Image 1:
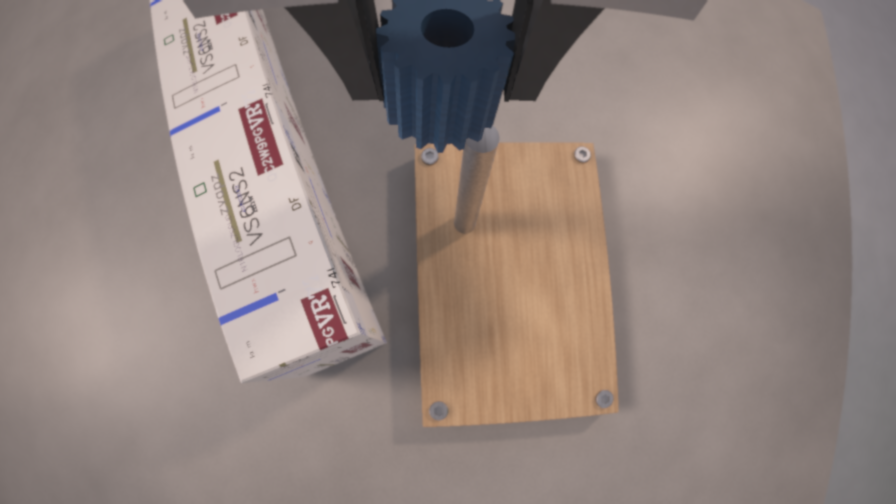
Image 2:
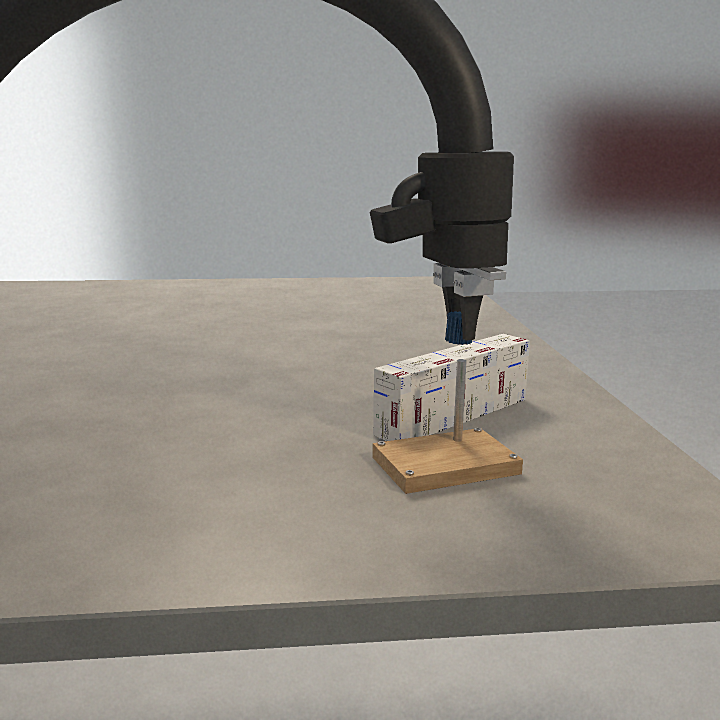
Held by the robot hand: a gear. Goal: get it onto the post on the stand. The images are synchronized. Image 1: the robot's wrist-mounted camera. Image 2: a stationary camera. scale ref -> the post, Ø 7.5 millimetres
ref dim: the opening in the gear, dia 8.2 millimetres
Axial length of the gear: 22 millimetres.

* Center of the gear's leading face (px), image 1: (440, 102)
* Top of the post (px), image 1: (482, 137)
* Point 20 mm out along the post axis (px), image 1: (491, 89)
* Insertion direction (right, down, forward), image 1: [-0.02, 0.22, 0.98]
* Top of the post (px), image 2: (461, 360)
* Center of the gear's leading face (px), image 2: (458, 340)
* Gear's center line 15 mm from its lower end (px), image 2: (460, 323)
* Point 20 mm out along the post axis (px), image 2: (462, 336)
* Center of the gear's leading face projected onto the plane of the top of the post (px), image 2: (457, 357)
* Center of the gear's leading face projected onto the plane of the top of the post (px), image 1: (440, 133)
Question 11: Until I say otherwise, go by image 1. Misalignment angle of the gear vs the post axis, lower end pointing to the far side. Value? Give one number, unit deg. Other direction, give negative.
-3.4
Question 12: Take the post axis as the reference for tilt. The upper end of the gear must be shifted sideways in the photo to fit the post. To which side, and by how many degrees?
Left, 1.8°
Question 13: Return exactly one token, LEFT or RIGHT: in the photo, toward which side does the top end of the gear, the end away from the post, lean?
RIGHT
